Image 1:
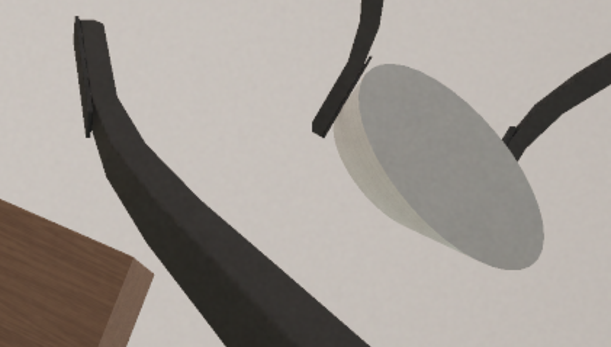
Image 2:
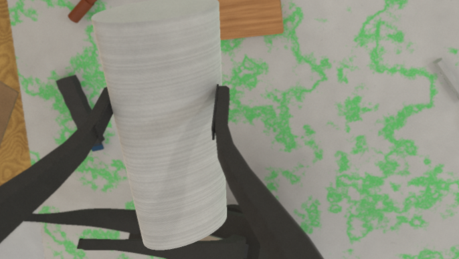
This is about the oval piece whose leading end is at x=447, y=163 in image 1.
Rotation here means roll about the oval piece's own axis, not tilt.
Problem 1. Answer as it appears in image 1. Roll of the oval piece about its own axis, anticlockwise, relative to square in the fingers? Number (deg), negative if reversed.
-26
